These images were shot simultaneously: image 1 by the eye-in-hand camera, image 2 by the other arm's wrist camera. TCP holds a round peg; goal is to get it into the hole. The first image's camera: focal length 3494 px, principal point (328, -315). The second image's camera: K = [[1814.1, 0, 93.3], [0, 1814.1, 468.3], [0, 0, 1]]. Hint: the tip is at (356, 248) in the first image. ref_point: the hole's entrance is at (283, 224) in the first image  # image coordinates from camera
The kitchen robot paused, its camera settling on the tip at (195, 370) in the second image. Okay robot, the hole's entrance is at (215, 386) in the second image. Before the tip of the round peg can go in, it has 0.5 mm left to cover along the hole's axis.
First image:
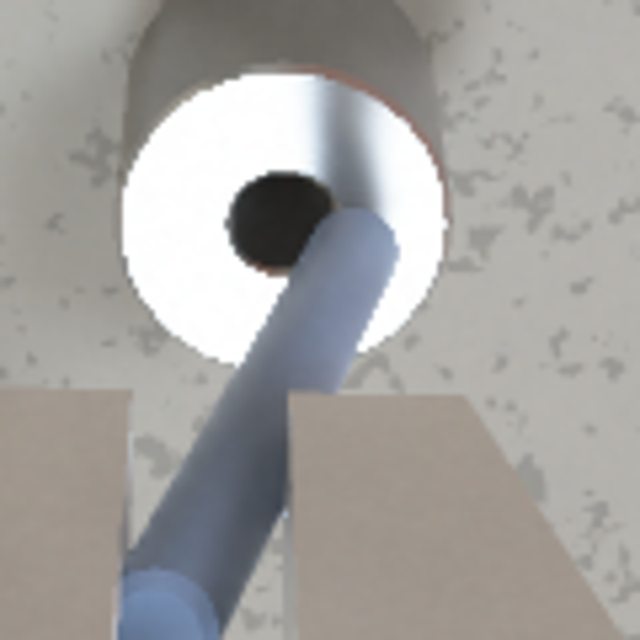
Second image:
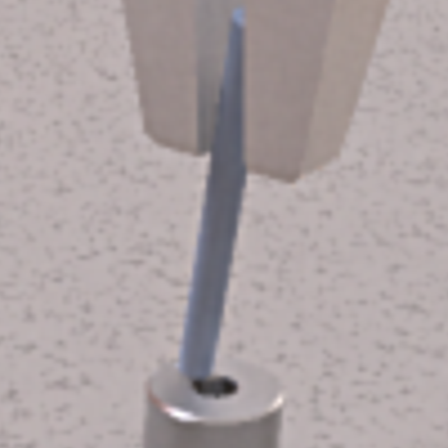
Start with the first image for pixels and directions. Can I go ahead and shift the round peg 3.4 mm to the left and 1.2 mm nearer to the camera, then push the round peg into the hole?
Not yet. Swing the round peg's rear end 10° to the right and 8° further from the camera, pivoting on its tip. Then make that move, and guide it straight in.
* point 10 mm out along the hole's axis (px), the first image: (285, 317)
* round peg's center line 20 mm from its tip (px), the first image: (284, 386)
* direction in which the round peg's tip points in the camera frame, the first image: [0.16, -0.13, 0.98]
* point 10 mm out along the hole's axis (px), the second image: (220, 307)
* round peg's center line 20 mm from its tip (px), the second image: (218, 229)
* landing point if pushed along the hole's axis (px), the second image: (195, 373)
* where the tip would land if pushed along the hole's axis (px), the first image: (356, 243)
